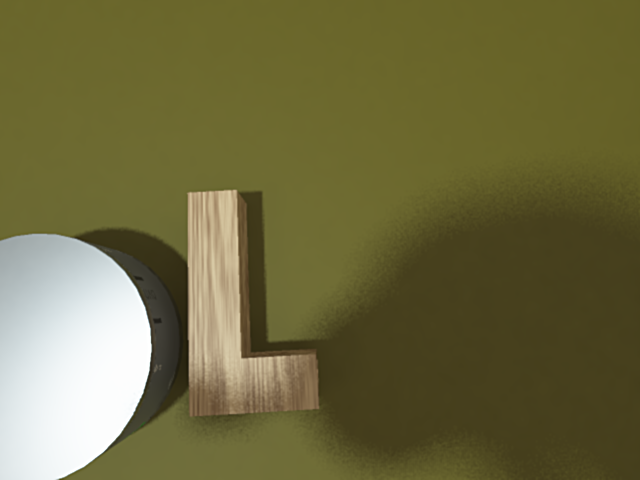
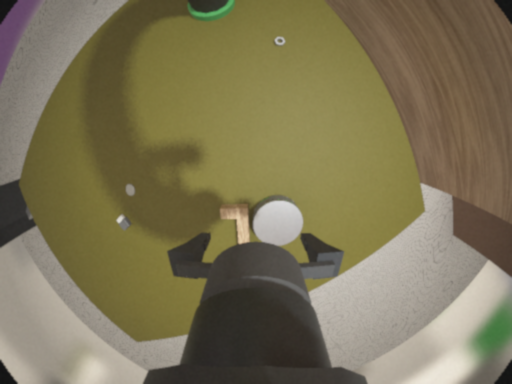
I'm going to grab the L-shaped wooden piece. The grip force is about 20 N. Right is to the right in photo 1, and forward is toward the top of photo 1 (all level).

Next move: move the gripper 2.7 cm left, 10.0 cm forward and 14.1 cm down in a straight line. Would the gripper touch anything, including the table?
No.
